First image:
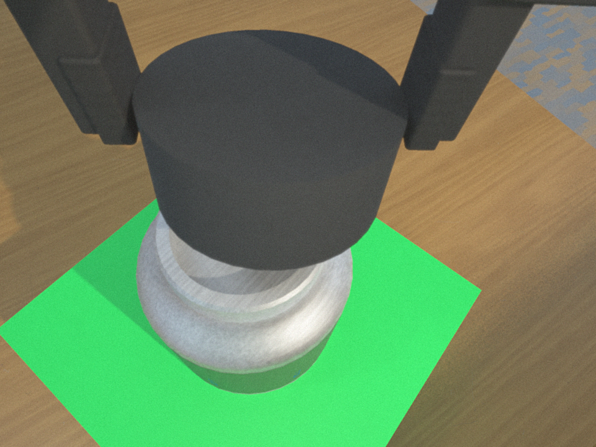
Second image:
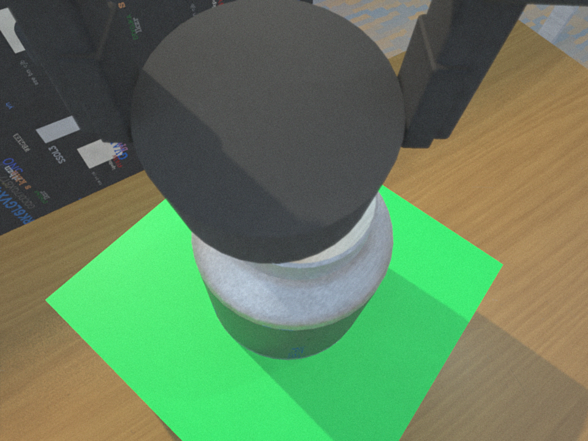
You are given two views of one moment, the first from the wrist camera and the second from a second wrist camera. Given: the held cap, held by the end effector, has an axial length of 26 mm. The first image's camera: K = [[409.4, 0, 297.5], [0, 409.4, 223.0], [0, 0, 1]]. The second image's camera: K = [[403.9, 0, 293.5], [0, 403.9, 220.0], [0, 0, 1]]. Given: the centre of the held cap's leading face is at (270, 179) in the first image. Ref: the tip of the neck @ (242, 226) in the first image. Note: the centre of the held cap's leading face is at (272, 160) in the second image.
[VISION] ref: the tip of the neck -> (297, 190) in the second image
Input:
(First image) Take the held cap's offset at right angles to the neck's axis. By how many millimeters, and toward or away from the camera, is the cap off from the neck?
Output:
2 mm away from the camera.
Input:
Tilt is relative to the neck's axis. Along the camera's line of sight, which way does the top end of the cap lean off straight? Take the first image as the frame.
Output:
Away from the camera
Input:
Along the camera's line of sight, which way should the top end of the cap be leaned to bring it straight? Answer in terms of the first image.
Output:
Toward the camera
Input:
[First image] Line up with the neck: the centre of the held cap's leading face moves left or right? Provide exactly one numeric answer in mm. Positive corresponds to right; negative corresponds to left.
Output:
-9
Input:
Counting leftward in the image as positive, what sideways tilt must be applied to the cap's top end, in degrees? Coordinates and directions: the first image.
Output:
3°
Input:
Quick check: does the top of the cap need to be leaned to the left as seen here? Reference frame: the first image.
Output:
Yes.
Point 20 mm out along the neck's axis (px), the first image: (237, 189)
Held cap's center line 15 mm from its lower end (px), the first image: (272, 133)
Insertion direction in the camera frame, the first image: [-0.06, 0.49, 0.87]
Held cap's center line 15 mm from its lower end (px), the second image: (270, 132)
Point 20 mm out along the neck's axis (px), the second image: (302, 151)
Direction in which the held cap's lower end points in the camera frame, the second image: [-0.03, 0.30, 0.95]
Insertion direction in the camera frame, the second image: [-0.06, 0.49, 0.87]
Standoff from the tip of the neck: 20 mm
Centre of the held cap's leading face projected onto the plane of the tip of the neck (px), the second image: (271, 198)
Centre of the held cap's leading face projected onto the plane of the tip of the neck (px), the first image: (270, 217)
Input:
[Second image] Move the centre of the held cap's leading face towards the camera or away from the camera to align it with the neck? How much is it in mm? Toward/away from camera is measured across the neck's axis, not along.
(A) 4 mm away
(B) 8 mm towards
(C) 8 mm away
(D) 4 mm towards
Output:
A
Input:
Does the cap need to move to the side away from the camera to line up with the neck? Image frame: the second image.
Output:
Yes
